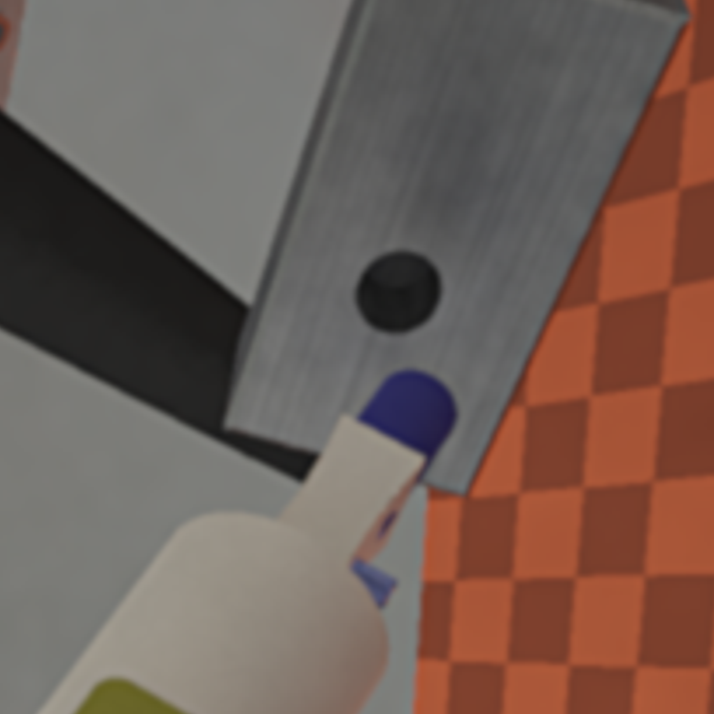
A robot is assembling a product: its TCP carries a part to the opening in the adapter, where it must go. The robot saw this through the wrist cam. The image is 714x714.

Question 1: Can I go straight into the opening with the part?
Not yet. Tilt the part's rear end 25° right and 13° to the near side, pivoting on its leading end. Shift the part 2 mm left and 3 mm to the near side. Then slide it straight in.
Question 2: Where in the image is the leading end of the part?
(419, 404)
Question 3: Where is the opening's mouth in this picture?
(398, 293)
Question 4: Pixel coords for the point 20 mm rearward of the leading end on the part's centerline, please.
(290, 589)
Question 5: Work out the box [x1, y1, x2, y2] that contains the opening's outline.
[355, 250, 442, 334]
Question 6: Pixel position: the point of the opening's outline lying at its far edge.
(398, 334)
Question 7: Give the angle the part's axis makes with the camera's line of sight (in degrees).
45°
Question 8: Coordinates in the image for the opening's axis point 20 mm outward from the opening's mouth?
(396, 417)
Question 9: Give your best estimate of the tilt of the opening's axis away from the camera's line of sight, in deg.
23°
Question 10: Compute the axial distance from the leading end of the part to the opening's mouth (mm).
12 mm
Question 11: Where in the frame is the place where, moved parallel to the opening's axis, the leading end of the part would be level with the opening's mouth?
(419, 334)
